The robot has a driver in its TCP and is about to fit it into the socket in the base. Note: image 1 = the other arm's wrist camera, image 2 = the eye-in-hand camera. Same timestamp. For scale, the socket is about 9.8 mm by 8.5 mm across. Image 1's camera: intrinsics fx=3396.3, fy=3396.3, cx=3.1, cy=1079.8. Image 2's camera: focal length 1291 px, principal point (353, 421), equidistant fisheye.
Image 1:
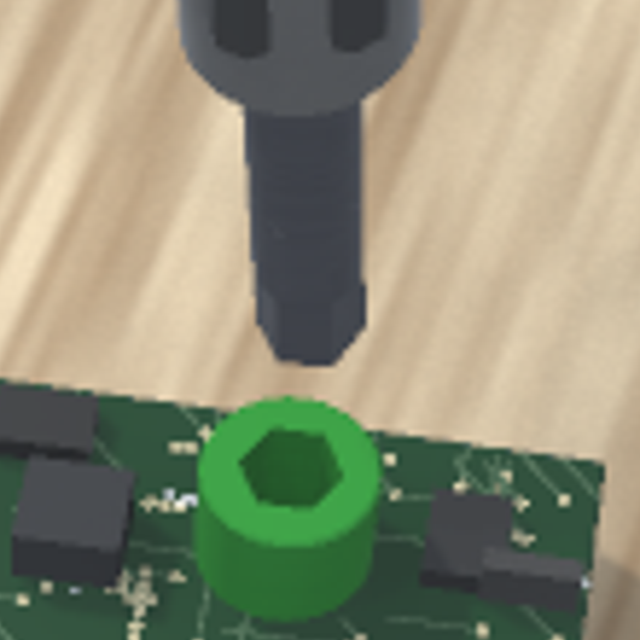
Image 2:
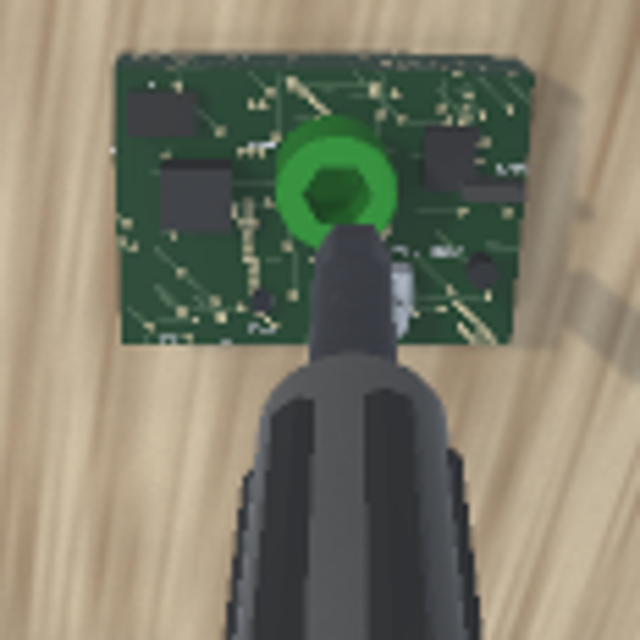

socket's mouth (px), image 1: (290, 468)
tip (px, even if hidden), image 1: (310, 328)
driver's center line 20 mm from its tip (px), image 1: (305, 184)
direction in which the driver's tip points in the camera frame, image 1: [0.10, 0.37, 0.92]
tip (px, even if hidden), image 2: (353, 251)
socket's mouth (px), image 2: (337, 195)
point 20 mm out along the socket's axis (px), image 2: (348, 245)
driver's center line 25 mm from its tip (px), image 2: (353, 354)
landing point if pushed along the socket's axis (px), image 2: (341, 199)
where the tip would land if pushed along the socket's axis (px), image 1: (296, 474)

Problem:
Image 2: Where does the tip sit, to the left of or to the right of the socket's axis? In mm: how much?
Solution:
0.4 mm right

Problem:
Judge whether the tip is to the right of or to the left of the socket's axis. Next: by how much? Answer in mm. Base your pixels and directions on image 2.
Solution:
0.4 mm right

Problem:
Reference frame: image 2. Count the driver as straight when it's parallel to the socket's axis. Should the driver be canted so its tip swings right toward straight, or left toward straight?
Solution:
Left

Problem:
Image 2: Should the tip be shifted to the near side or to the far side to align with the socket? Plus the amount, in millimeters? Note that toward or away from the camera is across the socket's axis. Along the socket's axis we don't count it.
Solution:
0.7 mm to the near side

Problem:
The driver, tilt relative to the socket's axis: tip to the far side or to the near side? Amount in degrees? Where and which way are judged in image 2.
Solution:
4 deg to the near side

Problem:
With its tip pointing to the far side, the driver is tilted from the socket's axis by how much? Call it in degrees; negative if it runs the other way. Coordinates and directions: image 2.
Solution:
-4

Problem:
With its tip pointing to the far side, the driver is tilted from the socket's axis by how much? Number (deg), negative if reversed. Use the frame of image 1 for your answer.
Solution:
+5
